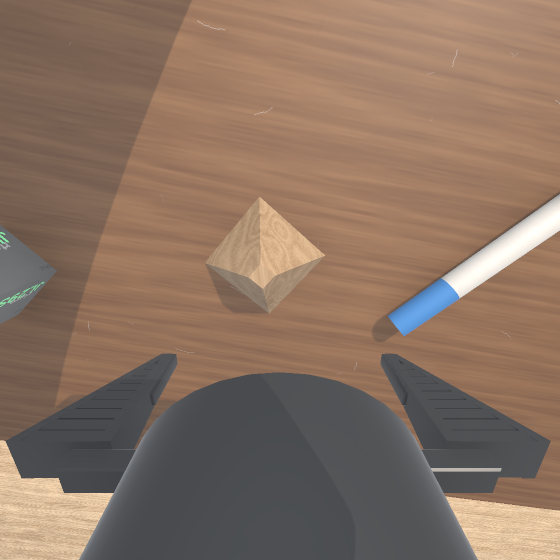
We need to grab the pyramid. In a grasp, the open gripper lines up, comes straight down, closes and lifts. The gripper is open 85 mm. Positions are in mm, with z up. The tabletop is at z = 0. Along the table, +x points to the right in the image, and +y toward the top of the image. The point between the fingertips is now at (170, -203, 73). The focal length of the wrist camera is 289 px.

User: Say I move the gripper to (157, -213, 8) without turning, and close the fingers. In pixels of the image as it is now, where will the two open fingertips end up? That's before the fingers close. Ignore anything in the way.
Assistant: (193, 311) and (325, 312)

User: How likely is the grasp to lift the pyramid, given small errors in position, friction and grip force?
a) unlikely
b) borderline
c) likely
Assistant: a

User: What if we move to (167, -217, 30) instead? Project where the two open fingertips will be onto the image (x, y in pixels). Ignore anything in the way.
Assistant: (200, 335) and (348, 335)

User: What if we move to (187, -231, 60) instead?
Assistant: (227, 391) and (399, 391)
